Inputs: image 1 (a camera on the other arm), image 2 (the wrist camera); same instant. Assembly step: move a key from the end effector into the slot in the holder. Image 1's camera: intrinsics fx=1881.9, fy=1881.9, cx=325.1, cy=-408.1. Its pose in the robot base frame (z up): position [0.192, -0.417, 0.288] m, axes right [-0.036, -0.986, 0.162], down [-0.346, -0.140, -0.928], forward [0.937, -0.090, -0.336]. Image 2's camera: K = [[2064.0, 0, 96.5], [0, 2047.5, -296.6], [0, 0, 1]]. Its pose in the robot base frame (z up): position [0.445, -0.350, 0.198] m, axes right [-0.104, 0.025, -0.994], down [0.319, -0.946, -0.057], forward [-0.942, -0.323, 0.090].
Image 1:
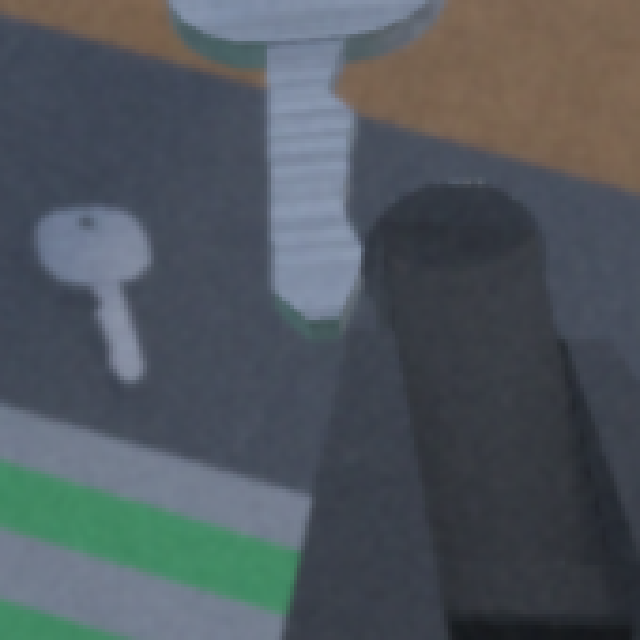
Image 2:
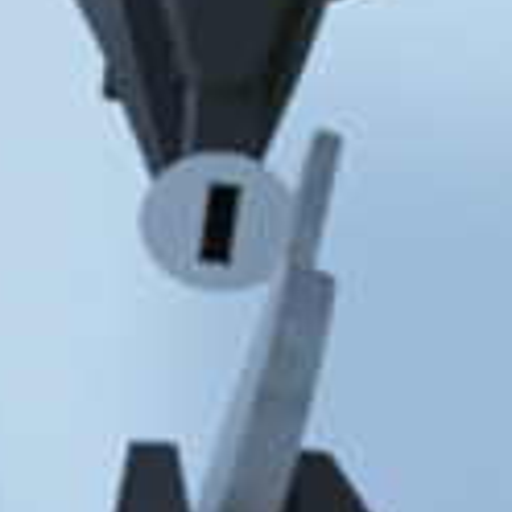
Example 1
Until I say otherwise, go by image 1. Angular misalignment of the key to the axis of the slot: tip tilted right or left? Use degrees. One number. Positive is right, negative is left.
-0.8
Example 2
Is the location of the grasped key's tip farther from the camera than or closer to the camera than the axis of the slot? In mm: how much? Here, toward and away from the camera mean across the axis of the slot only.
5.4 mm farther
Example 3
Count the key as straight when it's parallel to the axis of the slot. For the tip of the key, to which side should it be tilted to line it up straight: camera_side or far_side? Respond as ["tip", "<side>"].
["tip", "camera_side"]
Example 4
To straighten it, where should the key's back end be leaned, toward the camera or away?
It should be leaned away from the camera.
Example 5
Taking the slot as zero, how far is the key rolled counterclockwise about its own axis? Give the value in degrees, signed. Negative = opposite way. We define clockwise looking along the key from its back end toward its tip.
-9.6
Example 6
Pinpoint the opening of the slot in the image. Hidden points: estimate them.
[454, 260]
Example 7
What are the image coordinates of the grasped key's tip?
[325, 329]
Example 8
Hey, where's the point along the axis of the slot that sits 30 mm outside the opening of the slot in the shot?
[416, 32]
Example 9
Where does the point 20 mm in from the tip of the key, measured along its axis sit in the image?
[314, 131]
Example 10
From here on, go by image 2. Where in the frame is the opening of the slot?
[219, 223]
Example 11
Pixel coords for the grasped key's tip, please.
[321, 150]
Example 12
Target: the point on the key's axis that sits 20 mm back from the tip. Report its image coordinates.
[287, 288]
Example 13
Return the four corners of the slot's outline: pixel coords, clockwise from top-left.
[209, 180], [242, 185], [230, 265], [197, 261]
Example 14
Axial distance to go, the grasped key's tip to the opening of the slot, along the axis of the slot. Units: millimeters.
1.0 mm
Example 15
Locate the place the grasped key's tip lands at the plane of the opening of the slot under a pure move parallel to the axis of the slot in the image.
[320, 144]
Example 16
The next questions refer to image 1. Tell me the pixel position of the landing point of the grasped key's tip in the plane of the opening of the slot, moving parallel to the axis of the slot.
[325, 338]
